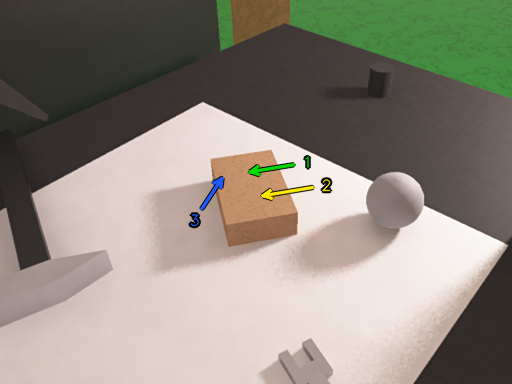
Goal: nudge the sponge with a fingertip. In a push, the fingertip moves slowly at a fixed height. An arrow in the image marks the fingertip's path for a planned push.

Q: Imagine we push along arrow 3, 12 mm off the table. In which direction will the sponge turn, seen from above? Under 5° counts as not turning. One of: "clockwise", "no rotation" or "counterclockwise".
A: clockwise
